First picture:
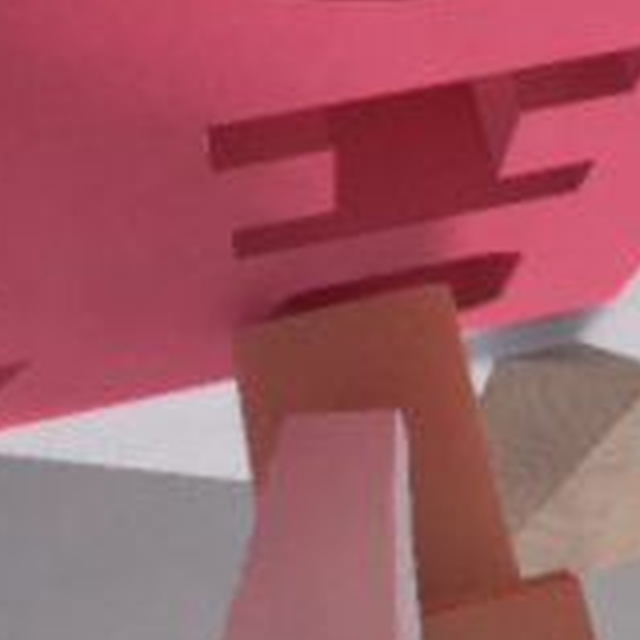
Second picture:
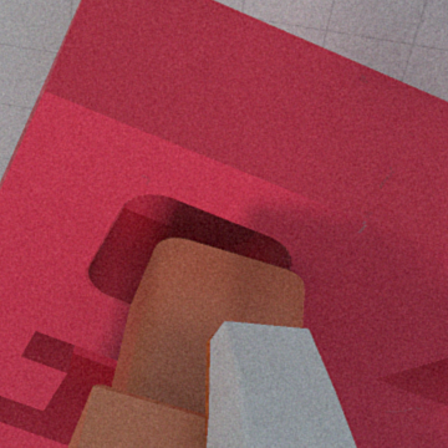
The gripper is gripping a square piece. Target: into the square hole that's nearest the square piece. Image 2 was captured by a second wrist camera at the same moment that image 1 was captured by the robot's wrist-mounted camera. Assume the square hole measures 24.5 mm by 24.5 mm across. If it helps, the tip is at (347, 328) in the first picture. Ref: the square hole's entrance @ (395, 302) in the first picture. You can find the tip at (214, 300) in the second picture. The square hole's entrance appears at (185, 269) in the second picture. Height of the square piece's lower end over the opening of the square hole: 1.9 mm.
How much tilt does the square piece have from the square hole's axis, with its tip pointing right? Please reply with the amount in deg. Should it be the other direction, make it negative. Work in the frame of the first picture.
0
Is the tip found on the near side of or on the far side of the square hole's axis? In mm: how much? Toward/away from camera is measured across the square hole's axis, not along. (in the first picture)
Near side, 2.0 mm
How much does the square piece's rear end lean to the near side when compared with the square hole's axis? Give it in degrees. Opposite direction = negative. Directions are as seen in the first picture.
0
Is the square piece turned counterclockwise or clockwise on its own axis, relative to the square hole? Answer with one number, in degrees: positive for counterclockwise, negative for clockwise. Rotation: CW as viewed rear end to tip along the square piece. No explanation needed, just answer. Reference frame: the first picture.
7
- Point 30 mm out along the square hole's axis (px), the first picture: (467, 627)
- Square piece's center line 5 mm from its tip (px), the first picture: (357, 379)
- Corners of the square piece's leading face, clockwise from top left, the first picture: (221, 332), (449, 278), (455, 324), (261, 371)
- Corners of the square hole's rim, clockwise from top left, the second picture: (136, 185), (302, 251), (228, 343), (78, 286)
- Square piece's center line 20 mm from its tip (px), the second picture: (195, 435)
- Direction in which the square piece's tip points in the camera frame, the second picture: [0.12, -0.57, 0.81]
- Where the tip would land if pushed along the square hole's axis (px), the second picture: (215, 289)
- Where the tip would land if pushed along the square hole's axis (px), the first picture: (344, 310)
